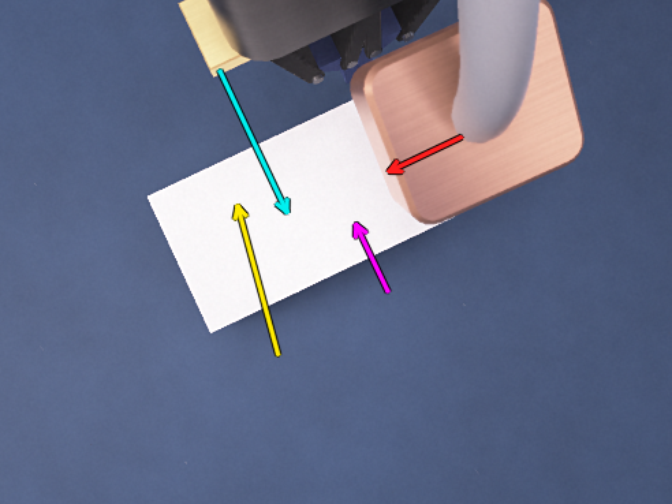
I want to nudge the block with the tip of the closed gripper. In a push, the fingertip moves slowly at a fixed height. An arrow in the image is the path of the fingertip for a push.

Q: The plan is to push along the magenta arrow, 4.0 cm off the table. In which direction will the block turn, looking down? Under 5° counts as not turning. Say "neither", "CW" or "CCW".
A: CCW
